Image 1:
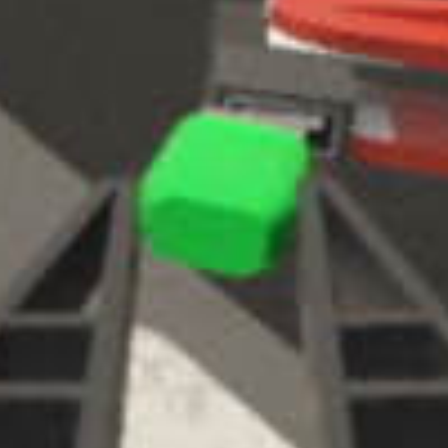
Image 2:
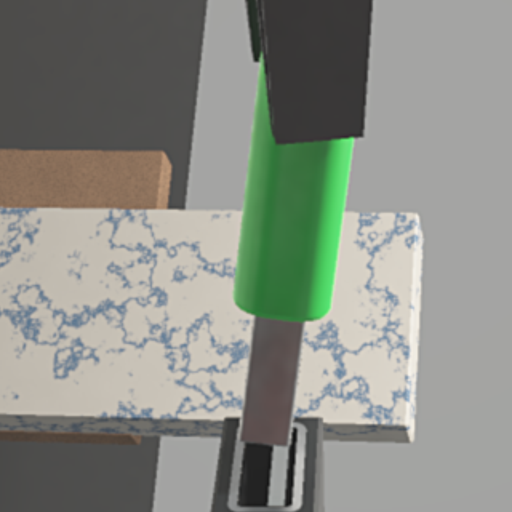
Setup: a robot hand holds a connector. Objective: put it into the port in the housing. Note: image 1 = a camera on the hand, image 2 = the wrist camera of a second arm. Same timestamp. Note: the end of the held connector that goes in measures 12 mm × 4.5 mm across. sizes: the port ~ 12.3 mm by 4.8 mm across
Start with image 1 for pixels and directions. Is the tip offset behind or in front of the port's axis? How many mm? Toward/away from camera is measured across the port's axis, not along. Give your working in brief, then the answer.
Image 1: tip at [252, 134], port at [280, 127]
Image 2: tip at [268, 416], port at [268, 466]
Let g be the gap along the axis, d the offset away from image 1's camera, and s the offset to the right in image 1
s ≈ -3.3 mm
In image 1 it looks 0.5 mm out along the axis: 0.37 g + 0.93 d + 0.02 s = 0.5
In image 2 it looks 4.4 mm out along the axis: 0.82 g - 0.09 d - 0.56 s = 4.4
Solving: g = 3.0 mm, d = -0.6 mm
So: in front, 0.6 mm
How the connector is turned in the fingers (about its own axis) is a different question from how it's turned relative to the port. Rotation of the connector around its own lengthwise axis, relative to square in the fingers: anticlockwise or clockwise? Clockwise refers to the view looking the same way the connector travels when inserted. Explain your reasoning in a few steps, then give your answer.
Across its tip, its midline runs from [201, 123] to [304, 144]
Square in the fingers, that would run from [200, 133] to [305, 135]
So it's rolled about 11° clockwise
So: clockwise
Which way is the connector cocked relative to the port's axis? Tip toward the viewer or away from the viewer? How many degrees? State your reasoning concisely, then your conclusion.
Tip at [252, 134]
30 mm back along its center line: [219, 206]
If it were straight, that would be at [258, 251]
The difference has a component of 45.1 px toward the viewer
At about 9.38 px/mm, that's 45.1 / 9.38 = 4.8 mm
Its rear end leans asin(4.8 / 30) = 9° that way, so its tip points away from the viewer
So: away, 9 deg
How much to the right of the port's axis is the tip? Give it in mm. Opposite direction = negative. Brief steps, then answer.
Tip at [252, 134], port at [280, 127]
Gap along the axis ≈ 3.0 mm
Pushed straight in, it lands at [251, 124]
Its miss has a component of 28.1 px to the left
Scale that way ≈ 8.64 px/mm
Offset = 28.1 / 8.64 = 3.3 mm
So: -3.3
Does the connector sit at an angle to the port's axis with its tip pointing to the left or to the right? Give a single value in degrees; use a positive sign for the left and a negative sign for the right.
-6
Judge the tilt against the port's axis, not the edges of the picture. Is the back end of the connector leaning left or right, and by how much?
Left, 6°
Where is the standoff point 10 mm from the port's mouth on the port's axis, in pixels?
[283, 161]
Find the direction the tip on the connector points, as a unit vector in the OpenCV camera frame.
[0.12, -0.15, 0.98]
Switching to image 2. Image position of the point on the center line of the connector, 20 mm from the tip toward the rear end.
[294, 205]
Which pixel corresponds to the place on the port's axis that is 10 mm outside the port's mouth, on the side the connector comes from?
[265, 368]
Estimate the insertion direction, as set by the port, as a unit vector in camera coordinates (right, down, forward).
[0.00, 0.91, 0.41]
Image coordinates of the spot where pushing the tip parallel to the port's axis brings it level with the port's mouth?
[269, 444]
